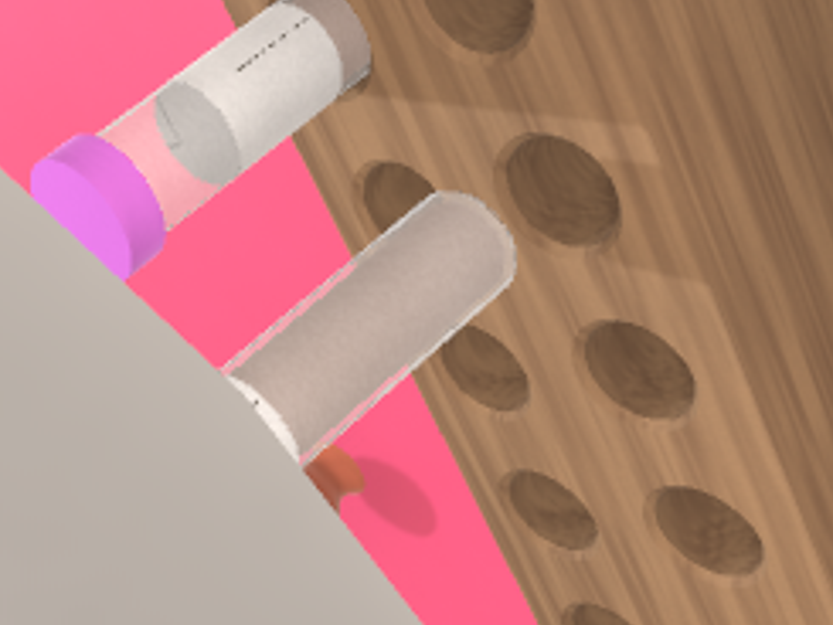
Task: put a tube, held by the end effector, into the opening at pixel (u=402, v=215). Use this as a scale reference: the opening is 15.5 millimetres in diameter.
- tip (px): (471, 238)
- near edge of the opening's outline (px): (429, 190)
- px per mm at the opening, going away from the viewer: 4.6
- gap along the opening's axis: 9.6 mm
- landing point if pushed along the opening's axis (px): (519, 195)
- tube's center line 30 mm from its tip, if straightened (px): (309, 382)
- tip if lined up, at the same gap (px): (357, 254)
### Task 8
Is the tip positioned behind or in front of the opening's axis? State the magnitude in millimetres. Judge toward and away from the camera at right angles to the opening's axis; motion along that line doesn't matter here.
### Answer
in front, 19.8 mm
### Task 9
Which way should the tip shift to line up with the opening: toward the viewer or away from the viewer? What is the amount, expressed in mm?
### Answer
away, 19.8 mm
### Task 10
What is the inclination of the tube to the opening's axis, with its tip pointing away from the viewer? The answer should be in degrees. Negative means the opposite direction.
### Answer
-2
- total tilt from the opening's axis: 2 degrees
